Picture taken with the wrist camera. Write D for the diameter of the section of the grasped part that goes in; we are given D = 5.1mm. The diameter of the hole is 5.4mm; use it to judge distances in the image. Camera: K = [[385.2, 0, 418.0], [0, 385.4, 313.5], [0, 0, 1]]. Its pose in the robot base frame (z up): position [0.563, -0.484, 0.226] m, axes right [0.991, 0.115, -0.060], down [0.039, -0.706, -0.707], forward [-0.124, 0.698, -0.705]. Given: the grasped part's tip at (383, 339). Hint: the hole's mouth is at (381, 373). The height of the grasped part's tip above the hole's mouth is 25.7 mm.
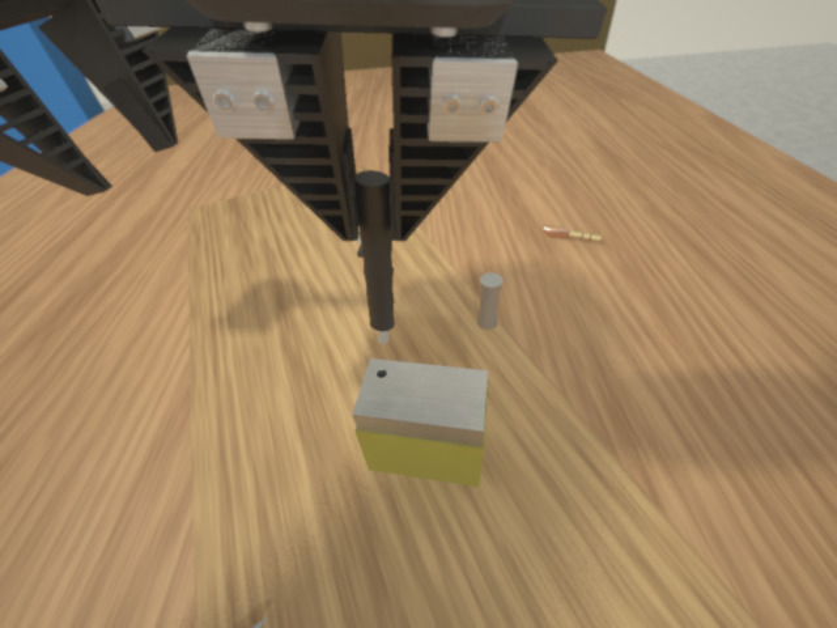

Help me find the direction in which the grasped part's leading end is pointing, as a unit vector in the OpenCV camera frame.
[-0.03, 0.63, 0.78]
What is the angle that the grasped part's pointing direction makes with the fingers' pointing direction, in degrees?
0
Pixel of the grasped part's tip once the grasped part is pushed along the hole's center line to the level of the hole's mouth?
(389, 371)
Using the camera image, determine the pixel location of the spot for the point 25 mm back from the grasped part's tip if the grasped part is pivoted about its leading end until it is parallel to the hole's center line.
(375, 301)
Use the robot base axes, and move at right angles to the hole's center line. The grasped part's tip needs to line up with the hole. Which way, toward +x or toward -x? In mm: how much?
3.8 mm -x
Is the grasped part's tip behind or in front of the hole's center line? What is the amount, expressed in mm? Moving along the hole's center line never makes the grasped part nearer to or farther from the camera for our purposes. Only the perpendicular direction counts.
0.0 mm
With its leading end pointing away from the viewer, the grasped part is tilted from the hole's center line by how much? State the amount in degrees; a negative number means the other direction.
7
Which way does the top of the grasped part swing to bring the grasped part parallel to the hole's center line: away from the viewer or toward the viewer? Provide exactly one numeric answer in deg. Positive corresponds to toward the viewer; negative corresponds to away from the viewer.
-7
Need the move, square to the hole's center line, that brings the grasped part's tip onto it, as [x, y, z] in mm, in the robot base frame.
[-3.8, -1.4, 0.0]
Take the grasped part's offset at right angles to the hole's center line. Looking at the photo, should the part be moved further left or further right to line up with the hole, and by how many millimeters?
Further left, 4.1 mm
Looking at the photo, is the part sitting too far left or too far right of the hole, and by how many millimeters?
Too far right, 4.1 mm
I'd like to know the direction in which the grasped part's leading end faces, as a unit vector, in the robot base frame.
[-0.10, 0.10, -0.99]
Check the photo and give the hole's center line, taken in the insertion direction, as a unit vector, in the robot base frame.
[0.00, 0.00, -1.00]
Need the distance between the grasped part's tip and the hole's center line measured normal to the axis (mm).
4.1
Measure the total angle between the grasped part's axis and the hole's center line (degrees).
8
